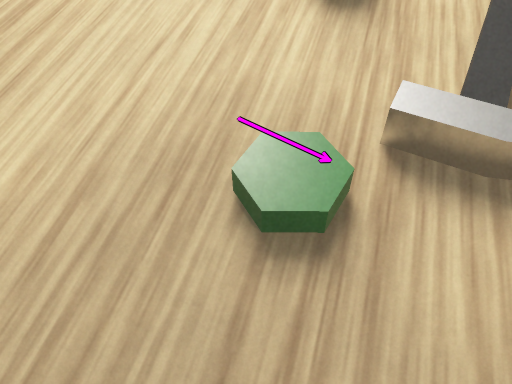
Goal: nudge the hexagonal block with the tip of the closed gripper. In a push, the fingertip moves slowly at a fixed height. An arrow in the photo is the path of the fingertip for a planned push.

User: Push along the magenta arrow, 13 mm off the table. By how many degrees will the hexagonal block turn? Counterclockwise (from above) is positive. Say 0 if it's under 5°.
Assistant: -43
